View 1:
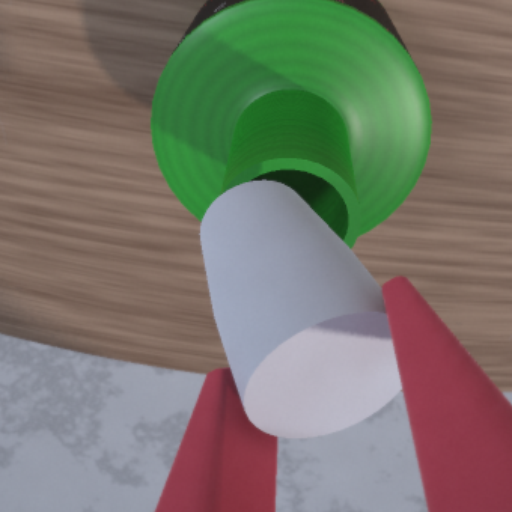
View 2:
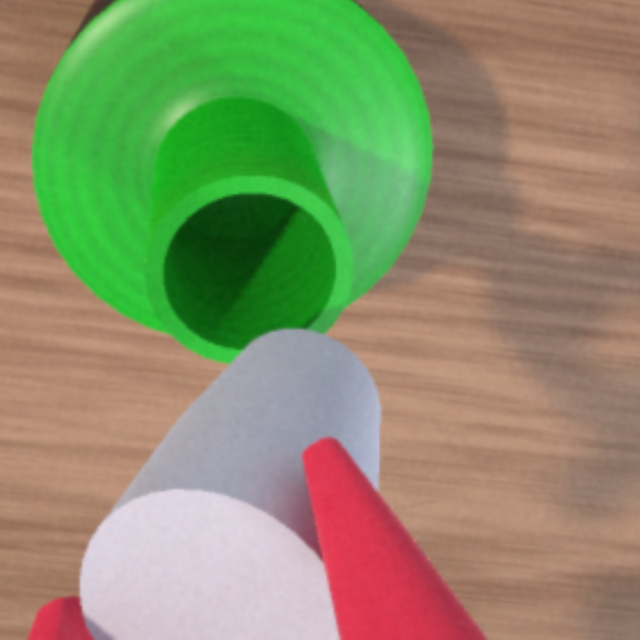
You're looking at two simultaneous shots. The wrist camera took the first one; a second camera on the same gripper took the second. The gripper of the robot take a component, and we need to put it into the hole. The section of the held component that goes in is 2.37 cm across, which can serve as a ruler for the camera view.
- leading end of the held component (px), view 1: (254, 227)
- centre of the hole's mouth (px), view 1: (288, 221)
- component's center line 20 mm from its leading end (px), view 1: (292, 301)
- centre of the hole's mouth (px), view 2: (249, 273)
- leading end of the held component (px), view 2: (302, 401)
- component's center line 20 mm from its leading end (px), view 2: (262, 500)
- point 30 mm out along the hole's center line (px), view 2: (269, 405)
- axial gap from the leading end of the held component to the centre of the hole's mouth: 1.63 cm
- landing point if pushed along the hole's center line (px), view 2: (288, 331)
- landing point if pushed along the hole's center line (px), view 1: (259, 182)

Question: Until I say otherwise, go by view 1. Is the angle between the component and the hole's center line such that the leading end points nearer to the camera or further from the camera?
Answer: nearer

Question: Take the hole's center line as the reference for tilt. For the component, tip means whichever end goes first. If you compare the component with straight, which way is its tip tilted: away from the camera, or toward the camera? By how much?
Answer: Toward the camera, 2.8 degrees

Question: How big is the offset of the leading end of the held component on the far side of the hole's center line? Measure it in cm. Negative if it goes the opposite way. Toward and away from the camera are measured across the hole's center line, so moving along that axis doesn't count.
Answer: -0.87

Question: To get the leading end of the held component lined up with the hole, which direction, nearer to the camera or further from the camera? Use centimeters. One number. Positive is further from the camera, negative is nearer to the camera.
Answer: 0.87
